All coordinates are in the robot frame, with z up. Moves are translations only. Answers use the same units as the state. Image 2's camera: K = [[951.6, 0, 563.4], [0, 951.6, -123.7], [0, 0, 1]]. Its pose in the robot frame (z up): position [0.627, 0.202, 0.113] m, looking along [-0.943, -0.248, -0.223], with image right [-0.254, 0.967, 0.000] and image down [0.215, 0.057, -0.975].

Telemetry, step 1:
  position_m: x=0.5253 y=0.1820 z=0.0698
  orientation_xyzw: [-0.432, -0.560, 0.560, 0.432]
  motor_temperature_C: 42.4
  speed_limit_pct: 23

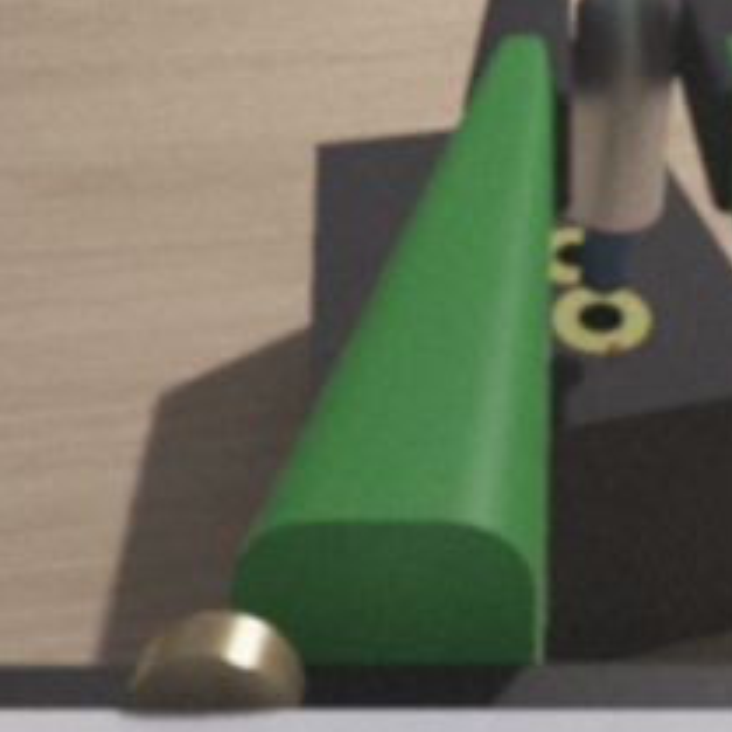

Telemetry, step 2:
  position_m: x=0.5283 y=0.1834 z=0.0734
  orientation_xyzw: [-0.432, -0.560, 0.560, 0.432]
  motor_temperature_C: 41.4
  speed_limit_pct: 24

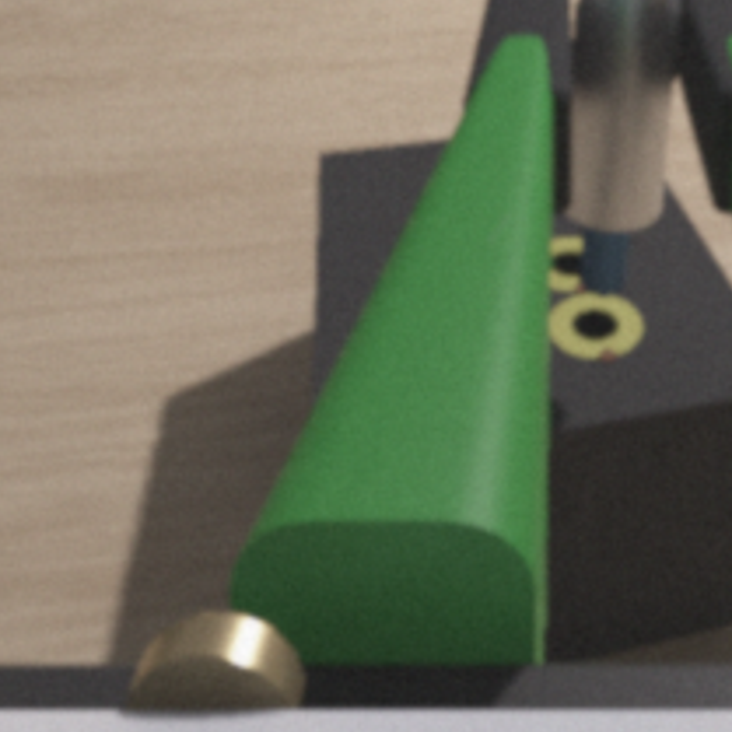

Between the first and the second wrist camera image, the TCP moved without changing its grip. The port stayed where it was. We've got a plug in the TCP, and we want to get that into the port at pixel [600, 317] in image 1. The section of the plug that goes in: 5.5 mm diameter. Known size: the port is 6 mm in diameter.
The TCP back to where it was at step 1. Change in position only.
x=-0.0030 y=-0.0014 z=-0.0036

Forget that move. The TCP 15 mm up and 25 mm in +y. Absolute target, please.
x=0.5283 y=0.2084 z=0.0884
